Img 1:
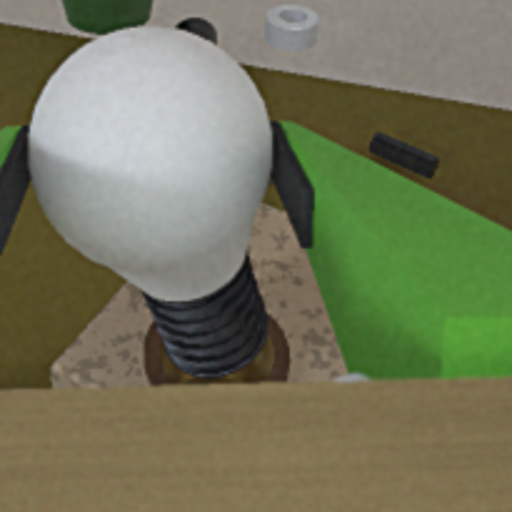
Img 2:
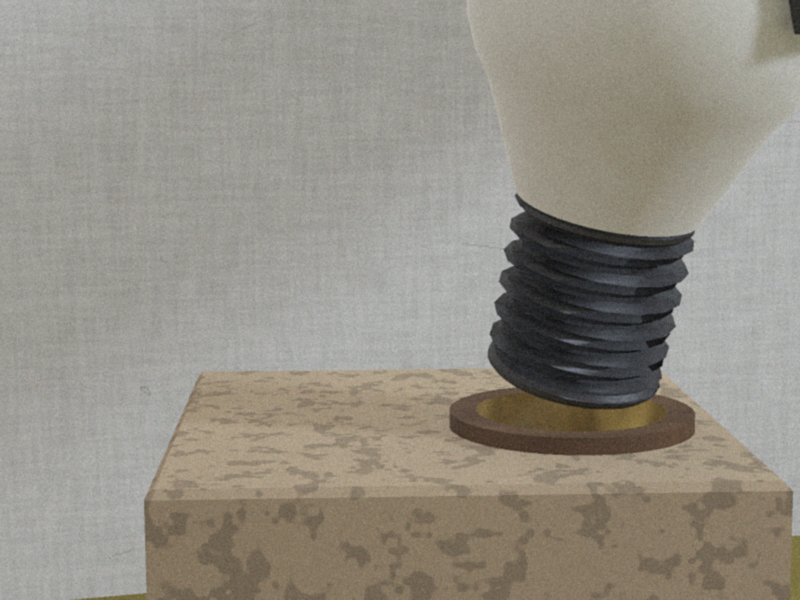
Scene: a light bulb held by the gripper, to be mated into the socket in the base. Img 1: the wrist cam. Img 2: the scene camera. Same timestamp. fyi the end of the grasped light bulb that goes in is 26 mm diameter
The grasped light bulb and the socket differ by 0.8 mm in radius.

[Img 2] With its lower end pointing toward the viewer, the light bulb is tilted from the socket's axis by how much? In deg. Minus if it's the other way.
-12

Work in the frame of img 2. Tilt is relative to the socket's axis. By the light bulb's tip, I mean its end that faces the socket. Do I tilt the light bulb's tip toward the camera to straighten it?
Yes.
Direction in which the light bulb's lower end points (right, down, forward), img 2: [-0.15, 0.92, 0.36]
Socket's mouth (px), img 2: (571, 409)
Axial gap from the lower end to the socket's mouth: 5.4 mm
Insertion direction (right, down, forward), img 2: [0.00, 0.99, 0.14]
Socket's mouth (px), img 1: (216, 349)
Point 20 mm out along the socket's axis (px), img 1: (218, 288)
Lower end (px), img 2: (571, 373)
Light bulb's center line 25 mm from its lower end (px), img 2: (606, 210)
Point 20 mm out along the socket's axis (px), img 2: (573, 272)
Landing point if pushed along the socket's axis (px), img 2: (571, 409)
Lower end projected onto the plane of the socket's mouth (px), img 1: (217, 350)
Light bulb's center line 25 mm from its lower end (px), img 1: (190, 258)
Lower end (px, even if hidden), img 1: (217, 334)

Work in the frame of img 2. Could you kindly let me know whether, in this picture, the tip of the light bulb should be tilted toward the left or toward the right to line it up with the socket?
The tip should be tilted toward the right.

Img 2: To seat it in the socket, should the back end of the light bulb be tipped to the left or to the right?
left
